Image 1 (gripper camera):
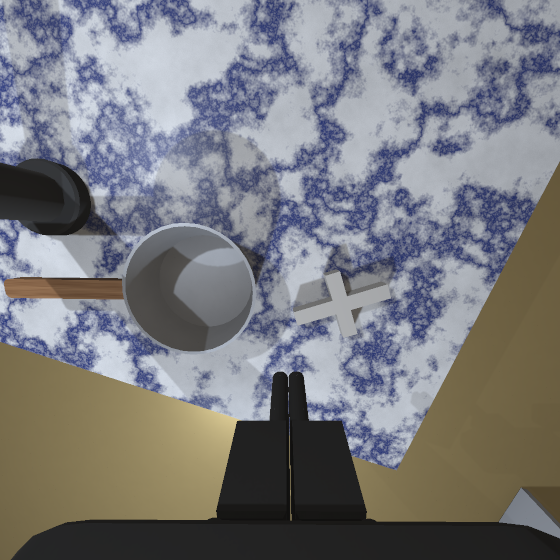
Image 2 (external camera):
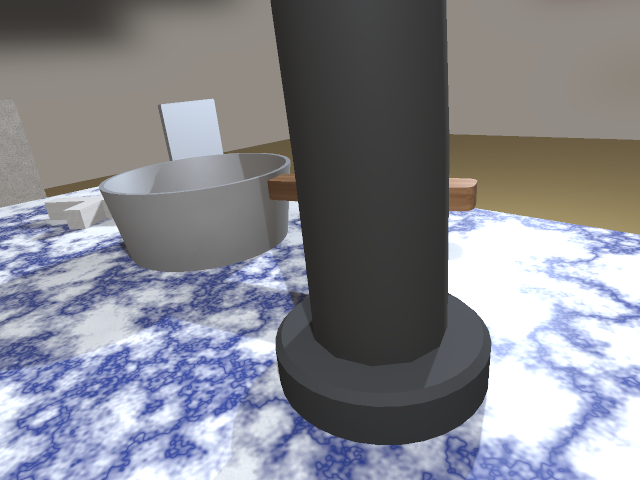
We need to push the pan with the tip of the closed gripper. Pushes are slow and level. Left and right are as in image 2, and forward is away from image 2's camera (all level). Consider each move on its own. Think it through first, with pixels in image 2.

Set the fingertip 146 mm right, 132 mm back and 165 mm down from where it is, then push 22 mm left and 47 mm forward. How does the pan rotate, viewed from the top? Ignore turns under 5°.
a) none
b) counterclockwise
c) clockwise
Center of mass: [216, 214]
Path: [258, 213] to [238, 197]
Looking along the push, its line passes 15 mm right of the center of mass.
Pushing on the right turns it counterclockwise.
Answer: b

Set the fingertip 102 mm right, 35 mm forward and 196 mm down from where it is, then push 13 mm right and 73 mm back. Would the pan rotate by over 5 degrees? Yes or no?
Center of mass: [216, 214]
Path: [244, 197] to [244, 218]
Looking along the push, its line passes 22 mm left of the center of mass.
Pushing on the left turns it clockwise.
Answer: Yes
